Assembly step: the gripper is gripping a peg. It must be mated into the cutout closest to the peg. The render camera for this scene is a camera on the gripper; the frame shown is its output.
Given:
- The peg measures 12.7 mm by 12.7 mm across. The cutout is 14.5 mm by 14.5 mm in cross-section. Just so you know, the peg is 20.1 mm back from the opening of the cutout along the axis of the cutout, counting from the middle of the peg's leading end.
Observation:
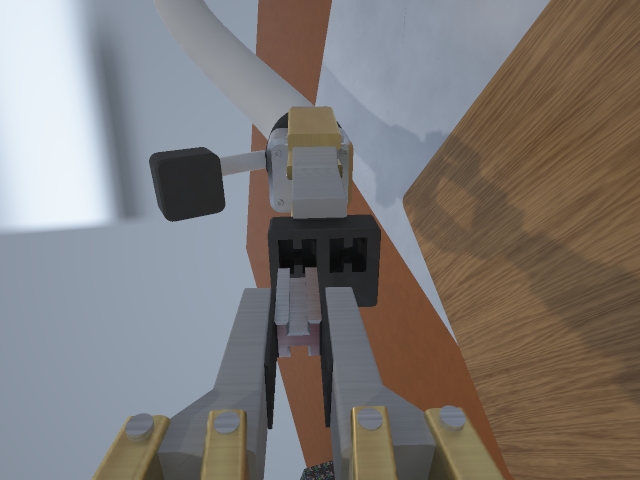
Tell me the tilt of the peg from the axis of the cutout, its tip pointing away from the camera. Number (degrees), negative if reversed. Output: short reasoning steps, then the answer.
Tip at (298, 283)
20 mm back along its center line: (298, 320)
If it were straight, that would be at (298, 315)
The difference has a component of 4.8 px away from the camera
At about 2.92 px/mm, that's 4.8 / 2.92 = 1.6 mm
Its back end leans asin(1.6 / 20) = 5° that way, so its tip points toward the camera
So: -5
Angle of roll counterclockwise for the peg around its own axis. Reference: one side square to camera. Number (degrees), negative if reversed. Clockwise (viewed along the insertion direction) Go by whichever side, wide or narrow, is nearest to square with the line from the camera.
1
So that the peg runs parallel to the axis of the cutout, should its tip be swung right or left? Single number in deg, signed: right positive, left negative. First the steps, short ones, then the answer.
Tip at (298, 283)
20 mm back along its center line: (298, 320)
If it were straight, that would be at (298, 315)
The difference has a component of 0.2 px right
At about 3.43 px/mm, that's 0.2 / 3.43 = 0.1 mm
Its back end leans asin(0.1 / 20) = 0° that way
So: 0
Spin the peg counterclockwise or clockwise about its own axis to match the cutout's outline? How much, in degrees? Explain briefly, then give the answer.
Across its tip, its midline runs from (281, 283) to (314, 282)
Matched to the cutout, that would run from (281, 283) to (314, 282)
So it's rolled about 0°
So: 0°
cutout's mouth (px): (297, 256)
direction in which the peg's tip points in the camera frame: [-0.05, -0.46, 0.88]
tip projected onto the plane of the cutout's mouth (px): (297, 258)
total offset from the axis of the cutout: 0.6 mm
